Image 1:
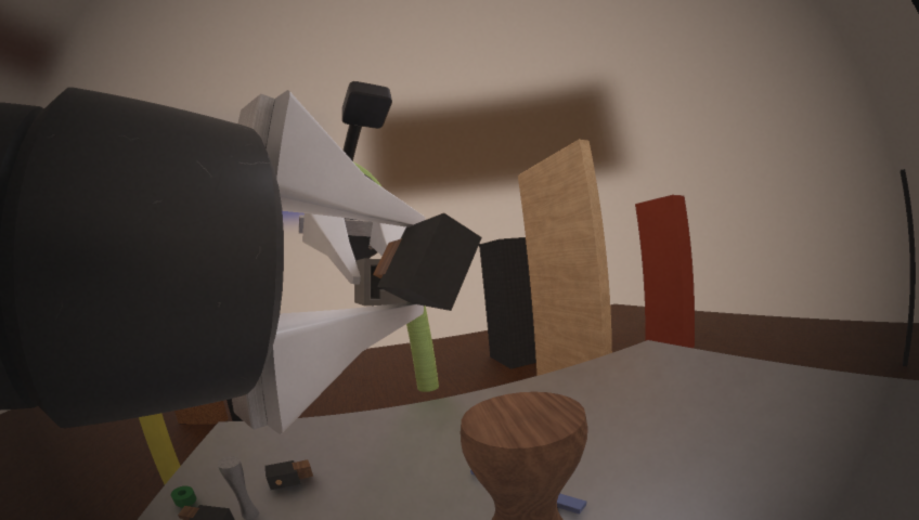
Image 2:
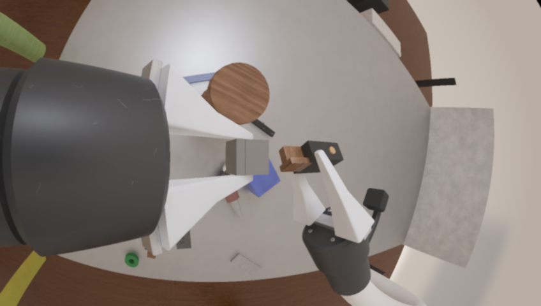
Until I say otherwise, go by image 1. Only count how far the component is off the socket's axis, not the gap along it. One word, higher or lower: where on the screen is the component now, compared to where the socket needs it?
higher
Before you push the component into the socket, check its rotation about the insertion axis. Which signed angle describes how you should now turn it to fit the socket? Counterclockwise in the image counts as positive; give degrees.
+26.0°
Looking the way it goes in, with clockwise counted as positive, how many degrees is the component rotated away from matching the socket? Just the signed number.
+26.0
